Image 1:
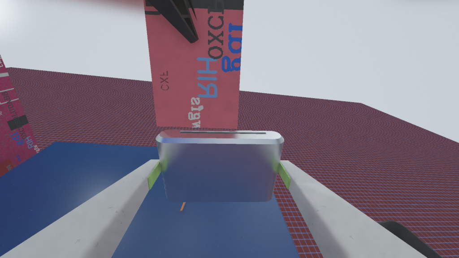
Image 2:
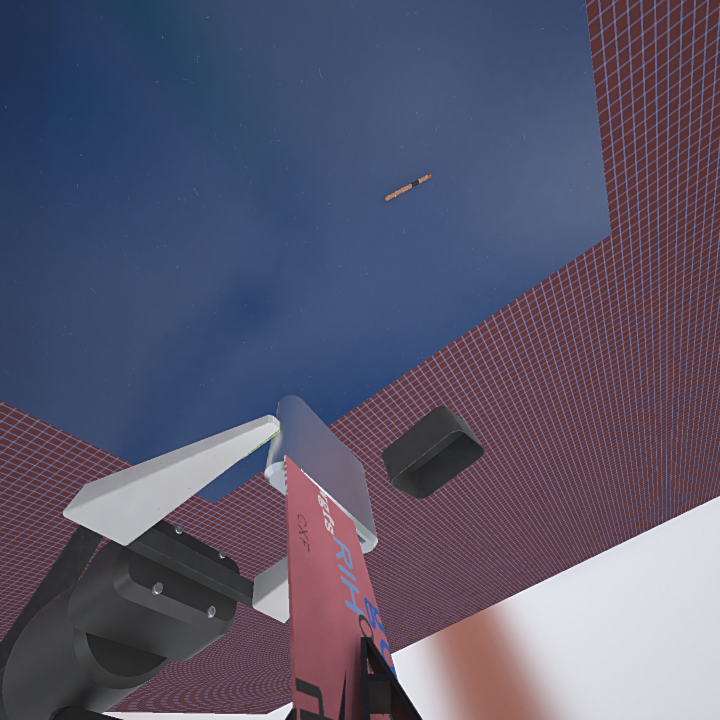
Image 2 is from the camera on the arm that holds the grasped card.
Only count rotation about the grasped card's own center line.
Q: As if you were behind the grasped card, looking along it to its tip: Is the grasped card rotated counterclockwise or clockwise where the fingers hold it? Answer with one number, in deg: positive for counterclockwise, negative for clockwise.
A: 31
